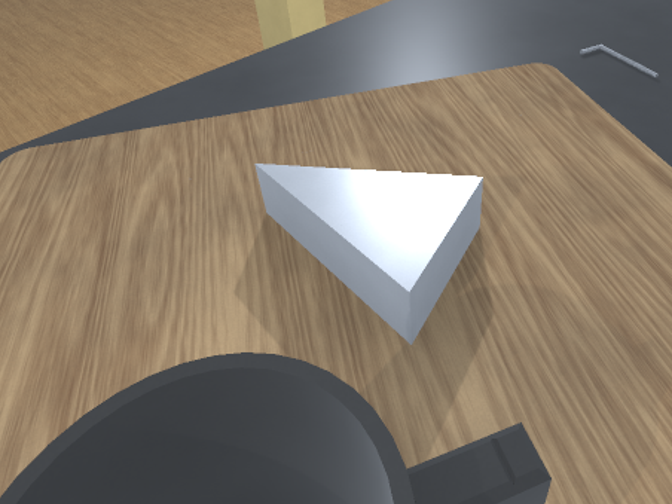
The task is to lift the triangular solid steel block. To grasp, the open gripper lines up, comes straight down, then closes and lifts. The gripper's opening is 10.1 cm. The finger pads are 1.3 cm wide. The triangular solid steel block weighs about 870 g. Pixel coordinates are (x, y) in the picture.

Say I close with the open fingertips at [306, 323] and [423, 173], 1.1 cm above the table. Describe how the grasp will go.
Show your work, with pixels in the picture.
Way in: clear.
The fingers overlap it by 2.0 cm from their tips.
Width at the pads: 5.0 cm
Once gripped, the pads press on it about 20° from head-on.
Weight: about 870 g
Center of mass: [380, 230], 0.3 cm horizontally from the middle of where it's gripped
The pads can hold that.
Answer: It's held firmly, and lifts cleanly.
